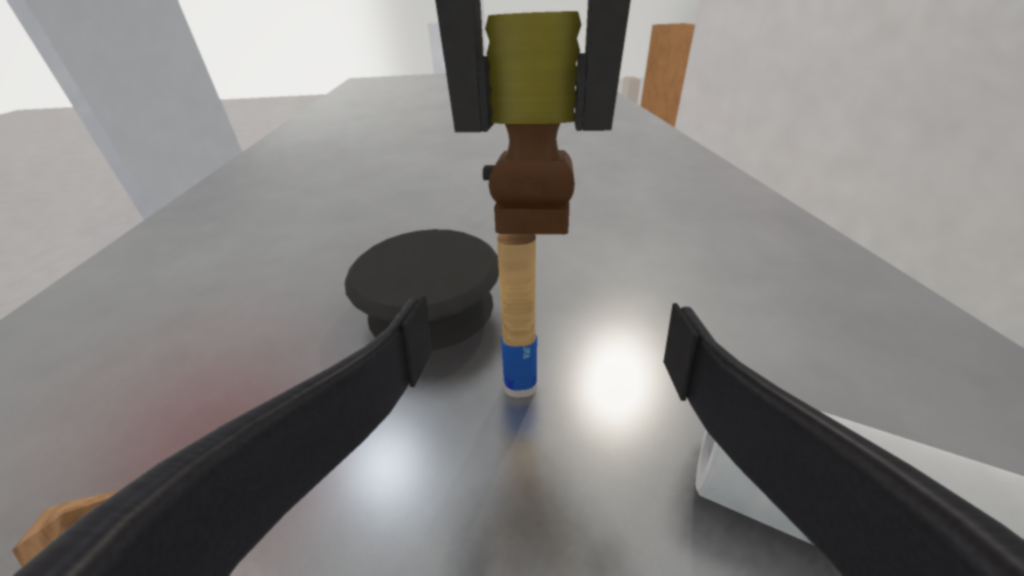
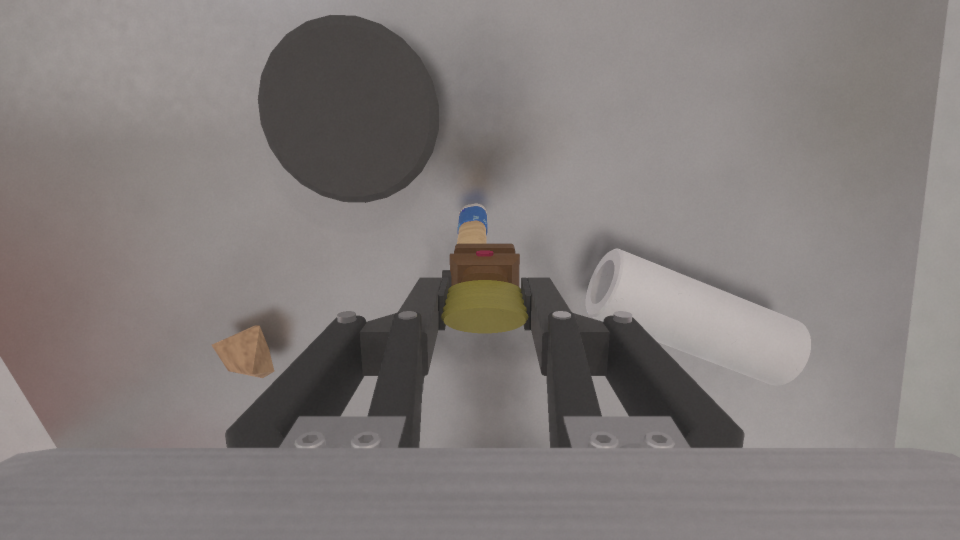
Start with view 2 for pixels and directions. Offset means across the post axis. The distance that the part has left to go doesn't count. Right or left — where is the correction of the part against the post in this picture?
Left
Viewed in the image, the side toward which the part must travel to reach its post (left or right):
Left
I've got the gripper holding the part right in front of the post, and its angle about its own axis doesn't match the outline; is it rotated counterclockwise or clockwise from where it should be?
It's rotated 9° clockwise from where it should be.
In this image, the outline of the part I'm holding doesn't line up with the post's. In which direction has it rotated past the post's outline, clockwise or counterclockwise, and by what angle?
Clockwise, 9°.
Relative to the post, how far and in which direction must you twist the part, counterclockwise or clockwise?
Twist it 9° counterclockwise.
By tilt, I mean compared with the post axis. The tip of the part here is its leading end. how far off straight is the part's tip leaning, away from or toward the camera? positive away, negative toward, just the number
+6°
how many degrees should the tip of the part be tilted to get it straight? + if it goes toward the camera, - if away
+6°
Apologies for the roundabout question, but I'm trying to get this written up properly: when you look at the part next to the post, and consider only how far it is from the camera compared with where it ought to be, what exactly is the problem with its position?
It's too close to the camera
